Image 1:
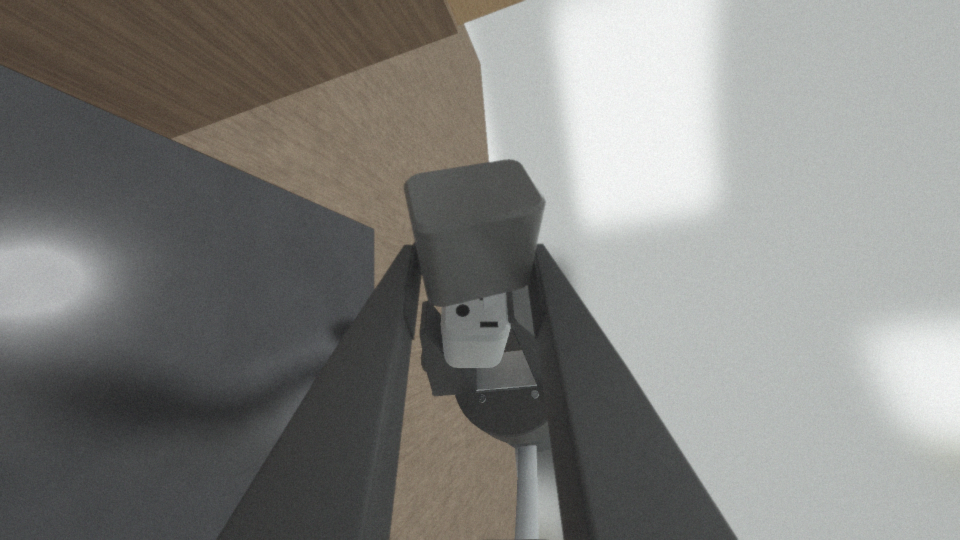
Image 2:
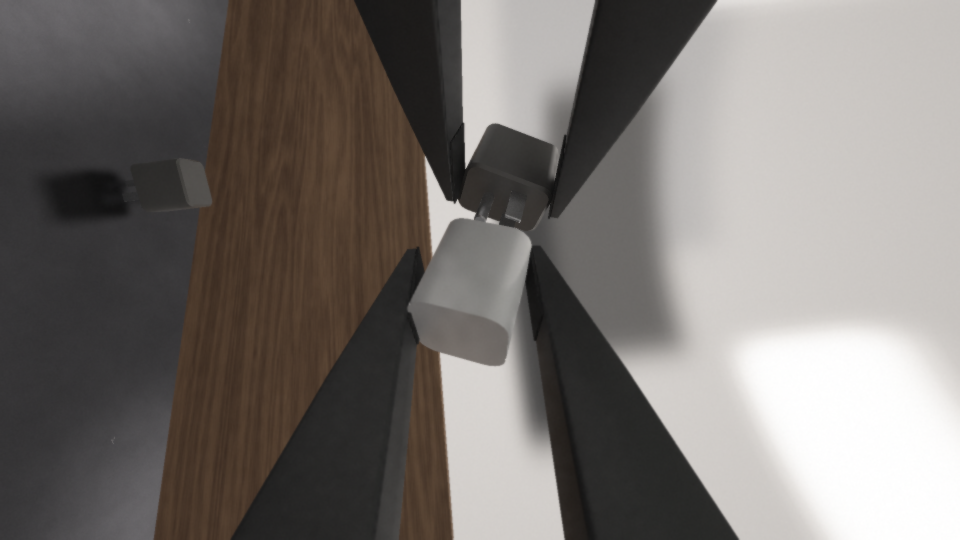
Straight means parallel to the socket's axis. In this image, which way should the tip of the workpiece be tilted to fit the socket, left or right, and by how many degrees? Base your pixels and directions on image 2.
Left, 2 degrees

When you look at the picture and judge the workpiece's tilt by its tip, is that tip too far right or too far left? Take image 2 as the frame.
The tip is too far right.

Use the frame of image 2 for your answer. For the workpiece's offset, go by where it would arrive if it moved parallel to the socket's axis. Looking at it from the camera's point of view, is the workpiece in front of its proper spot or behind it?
behind

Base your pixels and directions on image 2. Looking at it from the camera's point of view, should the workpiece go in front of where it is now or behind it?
front

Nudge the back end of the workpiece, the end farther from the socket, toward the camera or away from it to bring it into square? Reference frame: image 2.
Toward the camera

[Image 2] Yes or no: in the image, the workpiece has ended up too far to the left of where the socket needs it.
Yes

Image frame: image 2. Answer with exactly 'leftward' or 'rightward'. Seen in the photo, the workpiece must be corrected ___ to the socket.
rightward
